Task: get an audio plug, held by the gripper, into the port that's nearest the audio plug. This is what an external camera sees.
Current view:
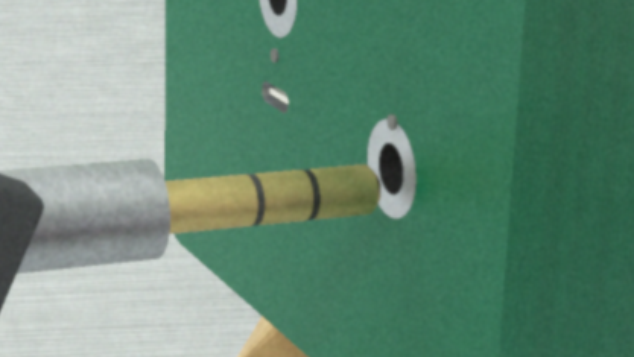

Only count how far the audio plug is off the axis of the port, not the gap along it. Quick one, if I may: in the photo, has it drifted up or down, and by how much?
Down, 2 mm
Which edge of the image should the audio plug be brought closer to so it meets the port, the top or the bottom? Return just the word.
top
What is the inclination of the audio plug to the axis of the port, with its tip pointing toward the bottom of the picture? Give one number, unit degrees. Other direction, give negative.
2
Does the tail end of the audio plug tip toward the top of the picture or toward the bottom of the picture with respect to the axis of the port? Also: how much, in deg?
2° up
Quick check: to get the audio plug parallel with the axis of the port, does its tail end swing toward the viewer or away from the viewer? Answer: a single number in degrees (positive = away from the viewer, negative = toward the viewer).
1
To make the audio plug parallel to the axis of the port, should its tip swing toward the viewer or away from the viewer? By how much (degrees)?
1° toward
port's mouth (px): (391, 168)
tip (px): (372, 188)
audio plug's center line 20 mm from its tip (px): (228, 202)
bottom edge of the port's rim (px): (394, 195)
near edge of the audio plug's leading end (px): (381, 187)
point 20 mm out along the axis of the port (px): (248, 186)
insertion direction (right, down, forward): [0.90, -0.12, 0.41]
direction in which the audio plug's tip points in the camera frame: [0.90, -0.08, 0.42]
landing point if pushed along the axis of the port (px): (392, 186)
